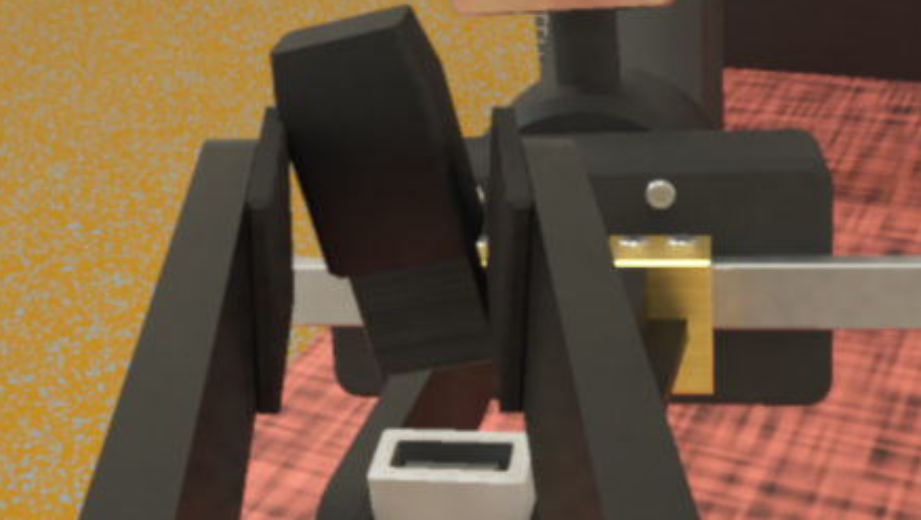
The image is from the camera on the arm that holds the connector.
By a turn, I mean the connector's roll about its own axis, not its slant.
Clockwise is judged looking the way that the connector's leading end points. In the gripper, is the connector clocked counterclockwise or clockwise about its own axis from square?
Clockwise
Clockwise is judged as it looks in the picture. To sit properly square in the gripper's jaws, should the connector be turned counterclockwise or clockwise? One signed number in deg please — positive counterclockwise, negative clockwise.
11.3
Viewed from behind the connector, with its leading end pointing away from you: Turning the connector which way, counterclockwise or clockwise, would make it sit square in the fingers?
Counterclockwise
